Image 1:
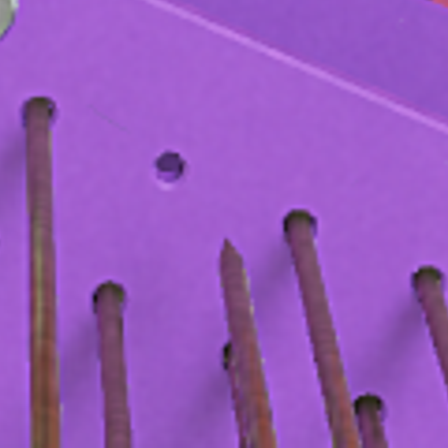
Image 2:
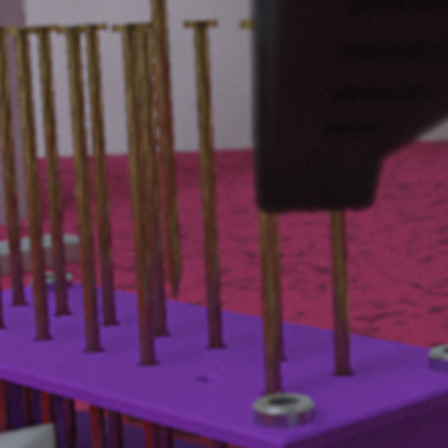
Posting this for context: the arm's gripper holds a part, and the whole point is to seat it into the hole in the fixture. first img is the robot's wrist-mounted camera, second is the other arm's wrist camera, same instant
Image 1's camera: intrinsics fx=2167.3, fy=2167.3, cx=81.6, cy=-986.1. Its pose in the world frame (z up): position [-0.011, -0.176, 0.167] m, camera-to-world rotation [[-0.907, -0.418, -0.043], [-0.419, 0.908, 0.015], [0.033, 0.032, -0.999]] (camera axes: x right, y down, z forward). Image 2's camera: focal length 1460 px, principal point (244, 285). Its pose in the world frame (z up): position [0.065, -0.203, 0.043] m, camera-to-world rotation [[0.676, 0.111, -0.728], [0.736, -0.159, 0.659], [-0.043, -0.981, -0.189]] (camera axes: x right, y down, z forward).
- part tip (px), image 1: (226, 239)
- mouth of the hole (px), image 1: (168, 170)
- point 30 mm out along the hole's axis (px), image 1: (202, 432)
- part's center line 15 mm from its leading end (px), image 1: (250, 372)
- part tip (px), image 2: (175, 299)
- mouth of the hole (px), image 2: (207, 378)
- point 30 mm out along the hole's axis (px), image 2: (195, 125)
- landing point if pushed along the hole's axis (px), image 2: (179, 376)
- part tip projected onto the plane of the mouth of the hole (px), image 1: (214, 168)
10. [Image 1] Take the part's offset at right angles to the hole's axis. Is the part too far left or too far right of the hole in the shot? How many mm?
Right, 3.6 mm
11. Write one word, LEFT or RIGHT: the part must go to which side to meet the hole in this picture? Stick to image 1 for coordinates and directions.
LEFT
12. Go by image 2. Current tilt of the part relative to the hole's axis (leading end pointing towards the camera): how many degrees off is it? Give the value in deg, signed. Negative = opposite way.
0
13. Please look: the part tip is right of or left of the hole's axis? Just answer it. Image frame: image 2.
left
